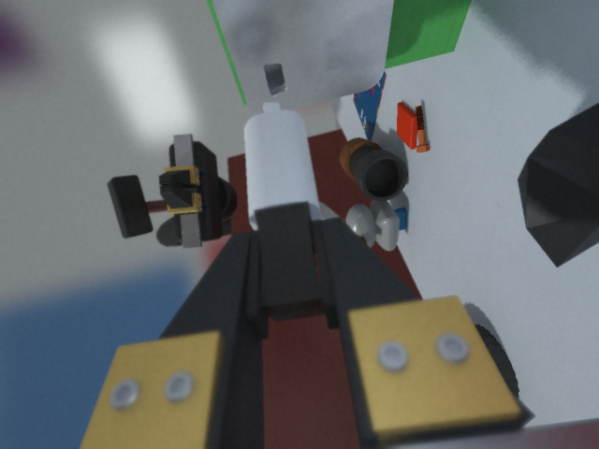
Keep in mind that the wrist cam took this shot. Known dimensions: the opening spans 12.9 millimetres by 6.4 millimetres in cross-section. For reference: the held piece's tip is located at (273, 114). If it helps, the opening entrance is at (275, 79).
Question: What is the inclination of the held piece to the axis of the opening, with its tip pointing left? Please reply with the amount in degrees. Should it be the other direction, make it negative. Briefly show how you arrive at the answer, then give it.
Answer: Tip at (273, 114)
50 mm back along its center line: (290, 253)
If it were straight, that would be at (307, 250)
The difference has a component of 17.7 px left
At about 3.9 px/mm, that's 17.7 / 3.9 = 4.5 mm
Its back end leans asin(4.5 / 50) = 5° that way, so its tip points right
=> -5
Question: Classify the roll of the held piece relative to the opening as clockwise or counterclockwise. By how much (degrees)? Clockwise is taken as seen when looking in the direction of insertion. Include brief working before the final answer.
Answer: Across its tip, its midline runs from (267, 115) to (280, 113)
Matched to the opening, that would run from (267, 115) to (280, 113)
So it's rolled about 0°
=> 0°
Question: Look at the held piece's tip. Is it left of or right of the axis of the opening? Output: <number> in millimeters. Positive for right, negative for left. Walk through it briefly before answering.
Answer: Tip at (273, 114), opening at (275, 79)
Gap along the axis ≈ 17.0 mm
Pushed straight in, it lands at (265, 81)
Its miss has a component of 10.2 px left
Scale that way ≈ 2.8 px/mm
Offset = 10.2 / 2.8 = 3.6 mm
=> -3.6
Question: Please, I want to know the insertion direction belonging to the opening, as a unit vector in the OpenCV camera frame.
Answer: [-0.21, -0.86, 0.46]
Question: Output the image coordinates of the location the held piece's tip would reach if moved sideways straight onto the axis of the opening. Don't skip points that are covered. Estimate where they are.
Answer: (284, 112)
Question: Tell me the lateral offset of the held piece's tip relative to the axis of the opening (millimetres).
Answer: 3.7
